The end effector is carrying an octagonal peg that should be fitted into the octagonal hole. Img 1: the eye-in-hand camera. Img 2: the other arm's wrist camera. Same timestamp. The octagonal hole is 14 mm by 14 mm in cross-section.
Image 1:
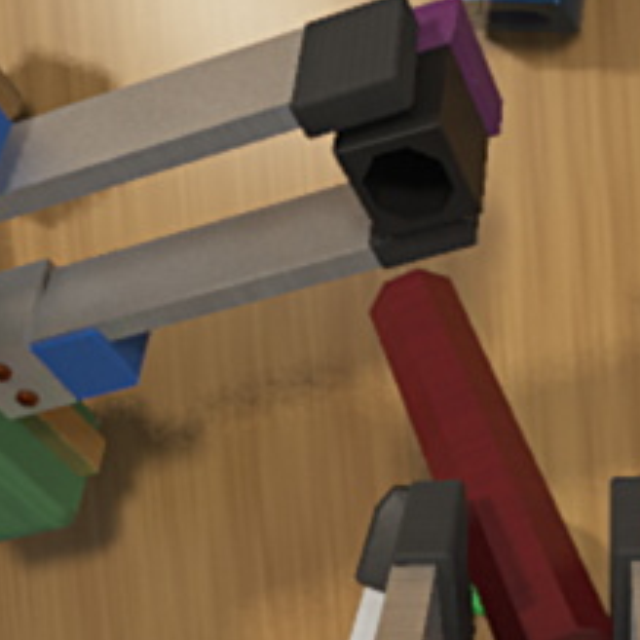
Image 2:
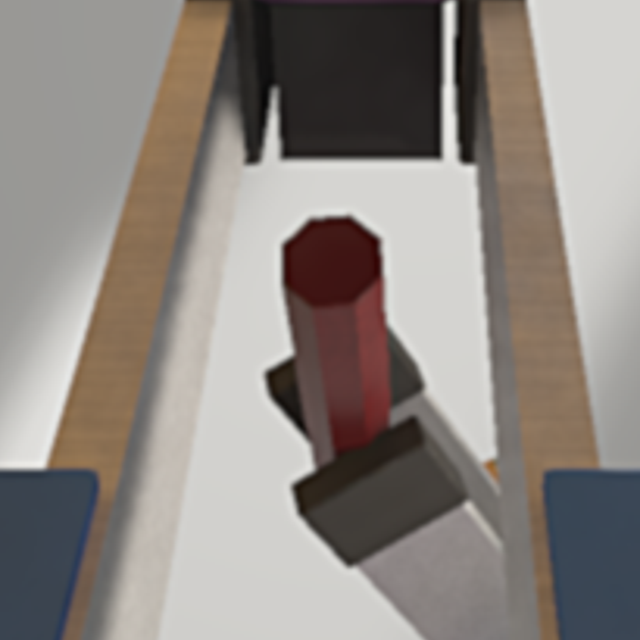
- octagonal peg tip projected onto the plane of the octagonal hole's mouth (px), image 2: (326, 111)
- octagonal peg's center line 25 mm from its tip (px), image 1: (459, 411)
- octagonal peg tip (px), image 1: (414, 307)
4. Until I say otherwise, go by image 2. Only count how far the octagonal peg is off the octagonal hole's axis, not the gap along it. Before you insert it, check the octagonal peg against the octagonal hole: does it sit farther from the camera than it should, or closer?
Farther
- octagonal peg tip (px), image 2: (331, 259)
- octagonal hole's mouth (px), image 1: (408, 185)
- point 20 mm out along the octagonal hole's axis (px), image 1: (396, 271)
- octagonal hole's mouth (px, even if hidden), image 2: (364, 117)
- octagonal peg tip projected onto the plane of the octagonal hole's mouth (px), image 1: (427, 205)
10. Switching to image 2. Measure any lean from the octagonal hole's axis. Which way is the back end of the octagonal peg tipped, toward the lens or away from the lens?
Away from the lens
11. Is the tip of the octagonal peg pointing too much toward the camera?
Yes
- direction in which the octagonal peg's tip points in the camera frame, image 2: [0.00, -0.64, -0.77]
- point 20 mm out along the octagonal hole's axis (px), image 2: (366, 246)
